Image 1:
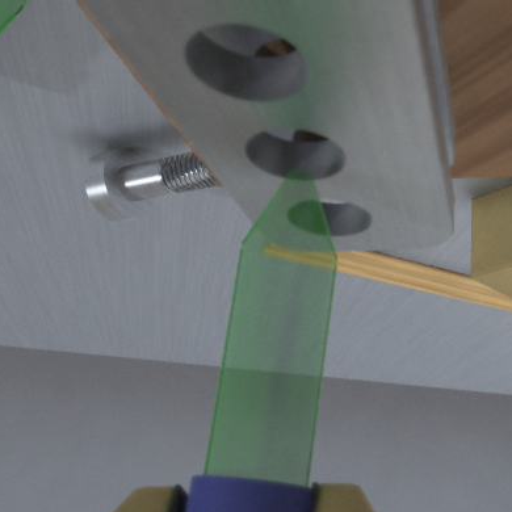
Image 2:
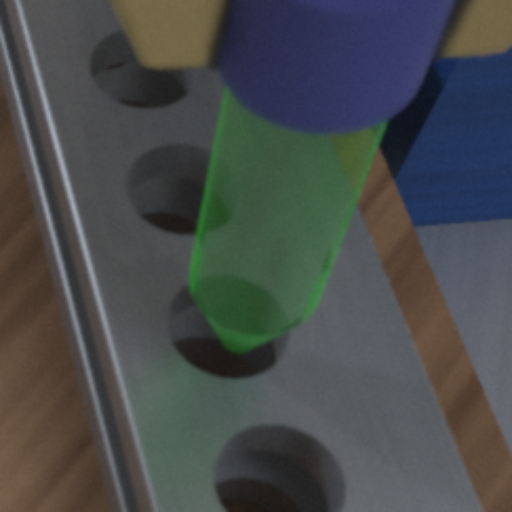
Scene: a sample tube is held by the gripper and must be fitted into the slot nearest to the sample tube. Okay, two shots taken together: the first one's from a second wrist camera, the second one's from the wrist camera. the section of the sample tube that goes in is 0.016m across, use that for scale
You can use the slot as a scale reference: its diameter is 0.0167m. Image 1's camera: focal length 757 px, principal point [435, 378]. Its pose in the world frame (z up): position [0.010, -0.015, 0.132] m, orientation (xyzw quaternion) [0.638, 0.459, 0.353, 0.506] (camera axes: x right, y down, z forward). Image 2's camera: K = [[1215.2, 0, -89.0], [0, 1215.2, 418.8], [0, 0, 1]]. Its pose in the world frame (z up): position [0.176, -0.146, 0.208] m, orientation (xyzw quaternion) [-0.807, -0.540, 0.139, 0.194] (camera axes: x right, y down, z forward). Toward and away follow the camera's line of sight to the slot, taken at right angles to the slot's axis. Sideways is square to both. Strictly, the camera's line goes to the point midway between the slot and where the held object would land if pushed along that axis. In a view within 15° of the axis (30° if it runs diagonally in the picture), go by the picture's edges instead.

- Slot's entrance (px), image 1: [296, 156]
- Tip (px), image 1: [301, 175]
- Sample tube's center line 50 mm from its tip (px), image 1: [258, 466]
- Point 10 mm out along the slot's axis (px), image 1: [292, 210]
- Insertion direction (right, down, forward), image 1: [0.01, -0.97, 0.24]
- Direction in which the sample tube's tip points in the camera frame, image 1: [0.09, -0.97, 0.23]
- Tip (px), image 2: [237, 339]
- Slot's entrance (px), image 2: [228, 325]
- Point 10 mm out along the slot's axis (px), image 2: [244, 284]
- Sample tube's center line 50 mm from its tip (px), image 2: [313, 75]
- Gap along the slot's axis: 1.8 mm
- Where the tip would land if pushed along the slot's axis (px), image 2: [235, 346]
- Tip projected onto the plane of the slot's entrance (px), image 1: [301, 166]
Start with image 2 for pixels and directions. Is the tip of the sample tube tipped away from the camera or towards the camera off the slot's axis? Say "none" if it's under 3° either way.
none
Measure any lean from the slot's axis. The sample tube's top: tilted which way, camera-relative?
Toward the camera.
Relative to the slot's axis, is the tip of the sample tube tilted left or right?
Right
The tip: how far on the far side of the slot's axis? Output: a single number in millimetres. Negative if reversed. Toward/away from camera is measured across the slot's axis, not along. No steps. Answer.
-2.8
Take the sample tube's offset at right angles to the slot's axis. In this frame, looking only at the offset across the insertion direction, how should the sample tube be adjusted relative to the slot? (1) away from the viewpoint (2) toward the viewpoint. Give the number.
1
